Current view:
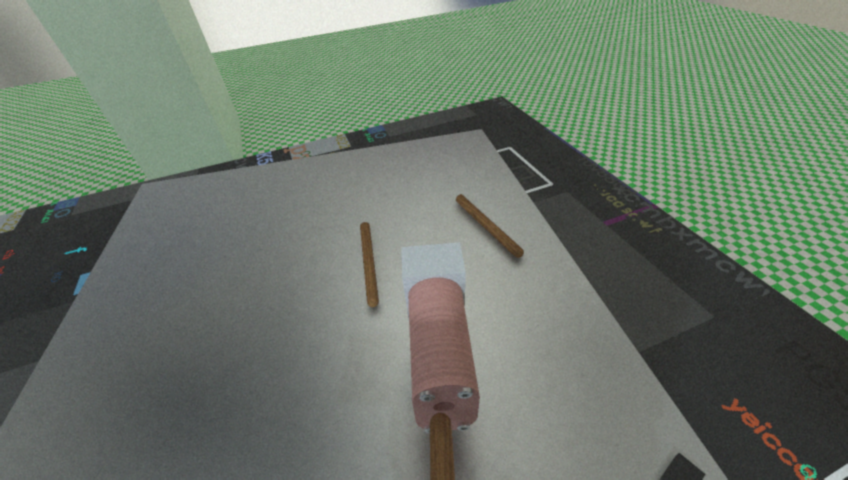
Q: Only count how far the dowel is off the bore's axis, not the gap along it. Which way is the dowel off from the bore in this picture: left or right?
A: left

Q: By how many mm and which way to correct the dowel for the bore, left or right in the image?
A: 1.6 mm right

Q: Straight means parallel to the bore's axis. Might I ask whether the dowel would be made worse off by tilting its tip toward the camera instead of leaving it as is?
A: No

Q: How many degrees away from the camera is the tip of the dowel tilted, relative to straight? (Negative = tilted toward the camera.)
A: 12°

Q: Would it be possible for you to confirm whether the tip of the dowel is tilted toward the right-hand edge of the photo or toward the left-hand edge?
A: It is tilted toward the right-hand edge.

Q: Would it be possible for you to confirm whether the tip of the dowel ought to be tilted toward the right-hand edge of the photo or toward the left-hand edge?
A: It ought to be tilted toward the left-hand edge.

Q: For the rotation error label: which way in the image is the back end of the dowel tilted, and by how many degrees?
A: Left, 3°
